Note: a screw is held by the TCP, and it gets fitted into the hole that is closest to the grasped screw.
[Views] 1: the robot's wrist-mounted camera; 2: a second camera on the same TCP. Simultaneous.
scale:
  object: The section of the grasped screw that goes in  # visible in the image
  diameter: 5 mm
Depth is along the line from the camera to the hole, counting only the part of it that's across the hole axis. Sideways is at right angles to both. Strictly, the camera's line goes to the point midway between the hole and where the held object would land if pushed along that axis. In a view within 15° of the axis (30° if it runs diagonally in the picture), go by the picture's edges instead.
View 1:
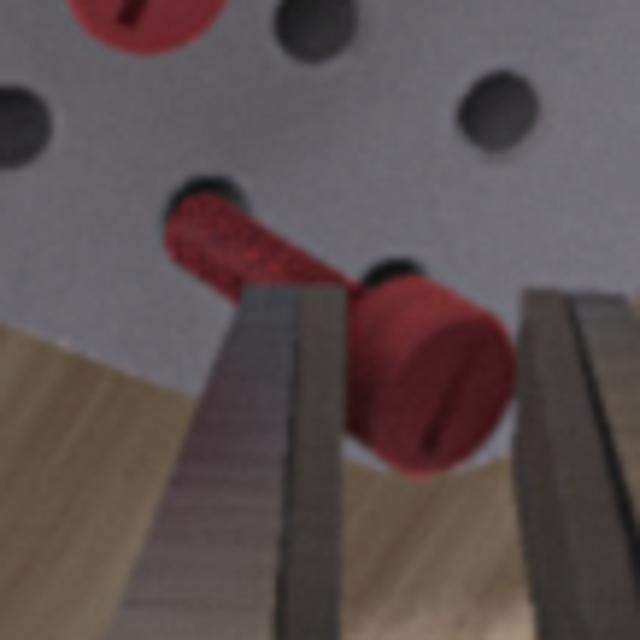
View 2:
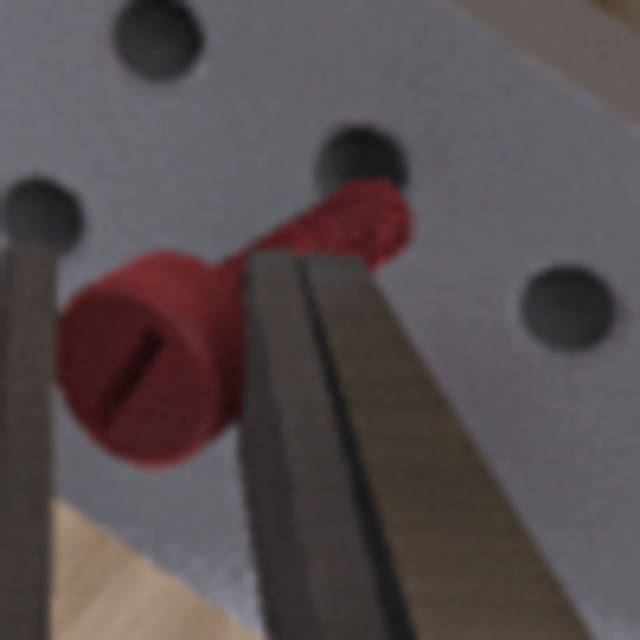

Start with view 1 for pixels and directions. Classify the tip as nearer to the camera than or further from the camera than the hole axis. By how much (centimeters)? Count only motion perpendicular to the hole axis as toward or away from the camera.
0.15 cm nearer

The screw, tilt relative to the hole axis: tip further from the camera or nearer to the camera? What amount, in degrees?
9° nearer

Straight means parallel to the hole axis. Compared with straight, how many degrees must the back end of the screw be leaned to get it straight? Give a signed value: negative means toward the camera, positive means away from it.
-9°

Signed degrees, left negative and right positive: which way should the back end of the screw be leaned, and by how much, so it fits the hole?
-17°
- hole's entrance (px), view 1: (210, 219)
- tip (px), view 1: (197, 231)
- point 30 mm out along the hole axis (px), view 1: (336, 445)
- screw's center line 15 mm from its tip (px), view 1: (337, 322)
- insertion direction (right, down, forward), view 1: [-0.27, -0.32, 0.91]
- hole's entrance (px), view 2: (359, 177)
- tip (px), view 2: (376, 218)
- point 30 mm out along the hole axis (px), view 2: (259, 408)
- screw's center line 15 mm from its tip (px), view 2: (239, 306)
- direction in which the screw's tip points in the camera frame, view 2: [0.57, -0.24, 0.78]
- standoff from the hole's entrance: 0.37 cm
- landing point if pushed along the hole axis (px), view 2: (385, 194)
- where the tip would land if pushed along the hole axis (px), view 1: (185, 208)
